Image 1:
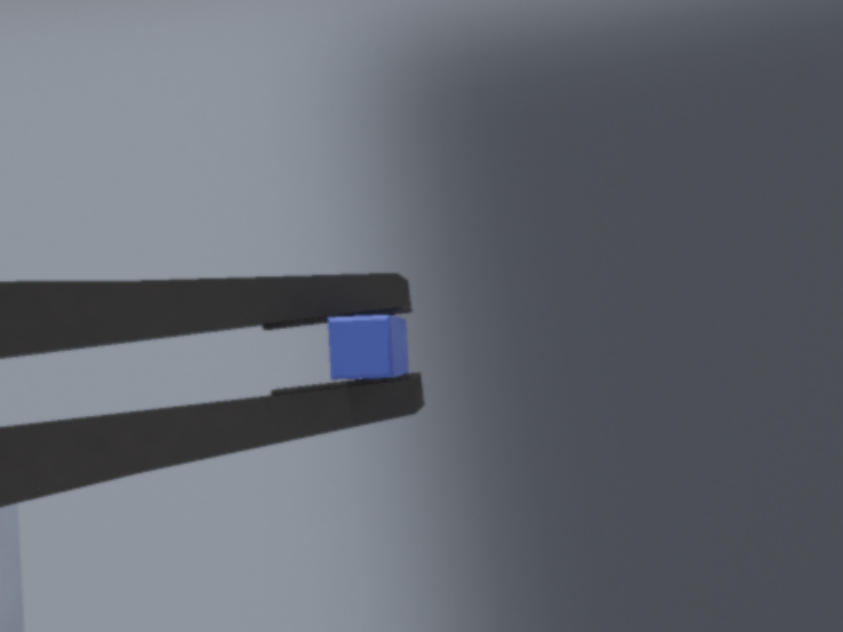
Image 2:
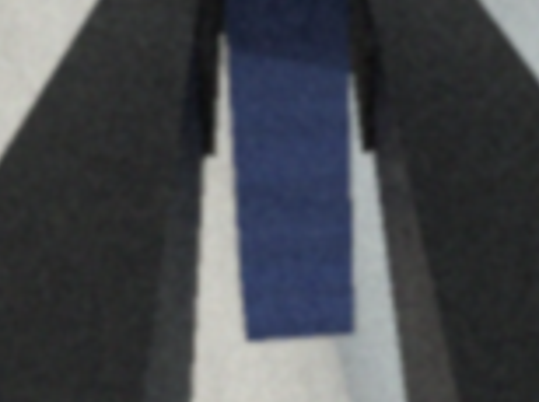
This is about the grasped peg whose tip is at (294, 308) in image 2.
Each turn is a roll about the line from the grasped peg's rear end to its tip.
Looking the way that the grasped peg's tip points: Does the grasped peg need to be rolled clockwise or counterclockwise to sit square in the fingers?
clockwise
